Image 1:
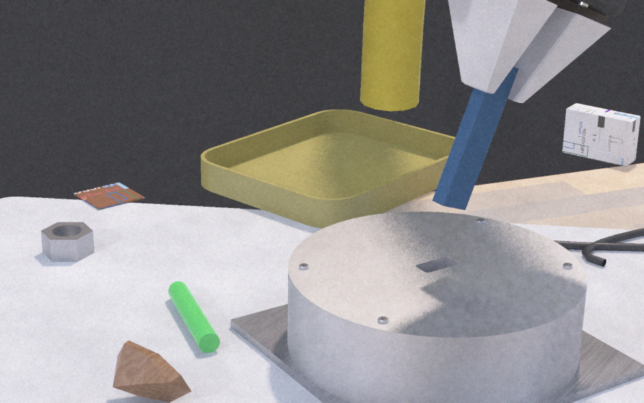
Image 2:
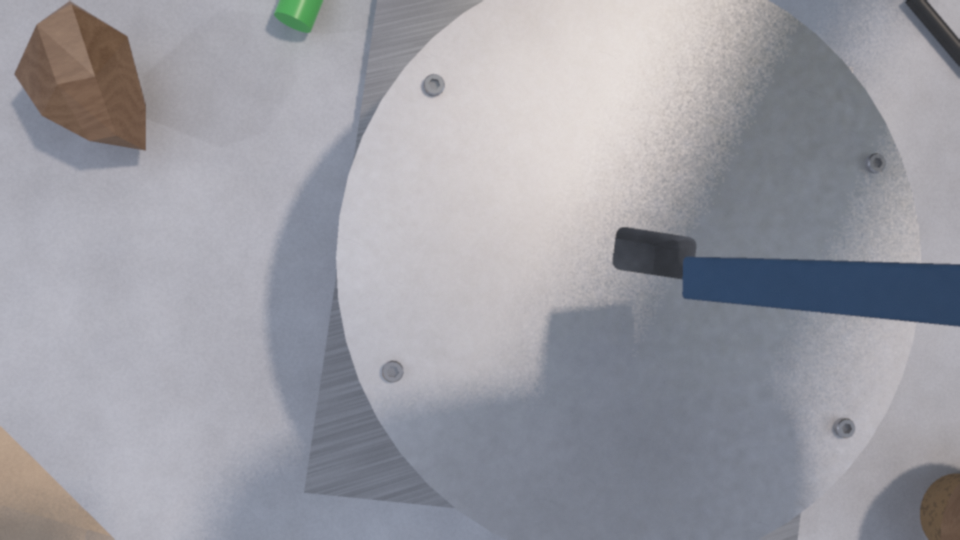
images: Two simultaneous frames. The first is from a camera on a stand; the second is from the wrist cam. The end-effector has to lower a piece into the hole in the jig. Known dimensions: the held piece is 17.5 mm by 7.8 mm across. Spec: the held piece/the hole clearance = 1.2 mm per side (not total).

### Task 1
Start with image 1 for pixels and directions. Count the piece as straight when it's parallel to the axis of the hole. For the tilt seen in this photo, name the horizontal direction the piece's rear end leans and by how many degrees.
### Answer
Right, 17.1°
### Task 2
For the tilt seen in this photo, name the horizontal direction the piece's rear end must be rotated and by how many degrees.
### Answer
Left, 17.1°
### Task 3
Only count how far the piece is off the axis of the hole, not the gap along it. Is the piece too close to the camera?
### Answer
Yes.
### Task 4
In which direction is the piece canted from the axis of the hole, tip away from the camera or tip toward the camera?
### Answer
Toward
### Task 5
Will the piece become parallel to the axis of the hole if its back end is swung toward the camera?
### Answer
Yes
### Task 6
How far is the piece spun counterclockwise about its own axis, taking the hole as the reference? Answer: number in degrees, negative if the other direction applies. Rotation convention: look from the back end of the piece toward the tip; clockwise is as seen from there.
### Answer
7.8
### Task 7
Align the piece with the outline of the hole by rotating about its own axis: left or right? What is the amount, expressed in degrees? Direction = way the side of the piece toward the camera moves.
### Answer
7.8 degrees left
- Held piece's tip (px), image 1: (448, 205)
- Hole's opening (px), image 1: (436, 264)
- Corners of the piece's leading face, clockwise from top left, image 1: (431, 200), (454, 204), (466, 210), (443, 206)
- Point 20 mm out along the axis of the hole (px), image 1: (438, 226)
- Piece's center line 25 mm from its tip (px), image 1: (467, 155)
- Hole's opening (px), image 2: (654, 253)
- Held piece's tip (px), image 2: (716, 277)
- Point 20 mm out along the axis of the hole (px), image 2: (691, 248)
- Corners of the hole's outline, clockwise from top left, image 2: (616, 225), (697, 238), (692, 280), (611, 268)
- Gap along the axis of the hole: 32.8 mm
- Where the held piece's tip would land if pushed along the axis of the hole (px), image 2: (652, 279)
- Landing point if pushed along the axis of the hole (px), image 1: (445, 269)
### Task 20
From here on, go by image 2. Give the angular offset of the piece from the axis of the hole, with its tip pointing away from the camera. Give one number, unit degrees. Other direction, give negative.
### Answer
-21.3
